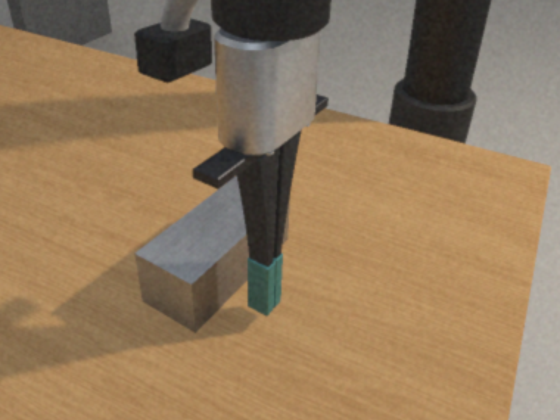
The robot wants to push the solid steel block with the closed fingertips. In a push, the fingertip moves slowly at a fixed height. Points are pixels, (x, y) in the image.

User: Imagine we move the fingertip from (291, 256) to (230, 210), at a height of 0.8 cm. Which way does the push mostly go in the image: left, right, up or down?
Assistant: left

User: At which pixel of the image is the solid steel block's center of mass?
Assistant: (219, 245)

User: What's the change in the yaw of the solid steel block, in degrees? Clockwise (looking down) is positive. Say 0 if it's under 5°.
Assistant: -45
